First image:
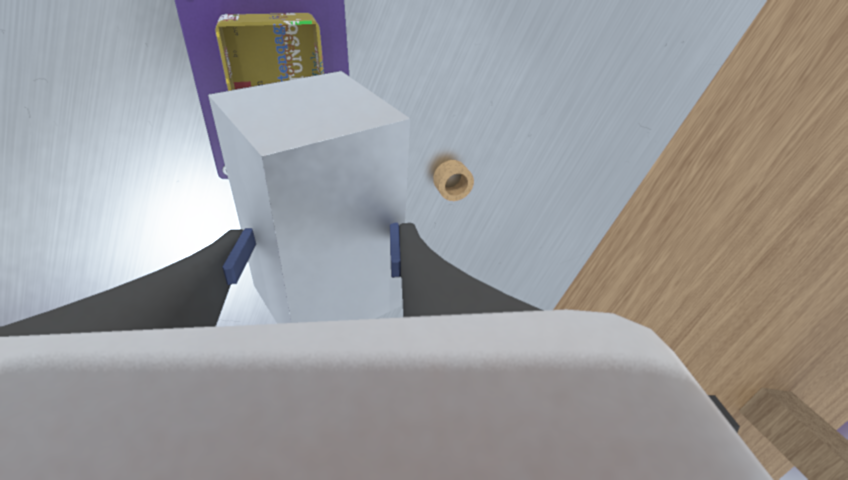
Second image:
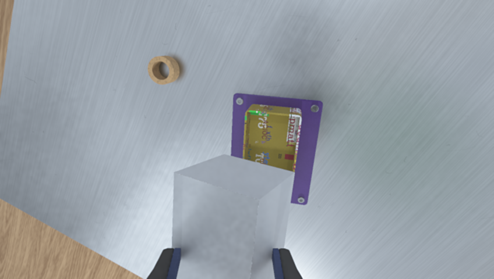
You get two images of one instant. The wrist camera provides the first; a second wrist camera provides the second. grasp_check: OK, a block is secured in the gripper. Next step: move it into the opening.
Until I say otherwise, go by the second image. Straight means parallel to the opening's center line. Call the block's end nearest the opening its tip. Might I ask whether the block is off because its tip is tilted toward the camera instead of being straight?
No

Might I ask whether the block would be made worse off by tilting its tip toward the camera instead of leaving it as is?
No

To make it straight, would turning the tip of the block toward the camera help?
Yes

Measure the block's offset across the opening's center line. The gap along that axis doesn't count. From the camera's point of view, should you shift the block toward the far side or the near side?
The near side

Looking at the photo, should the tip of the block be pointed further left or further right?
It should be pointed further left.
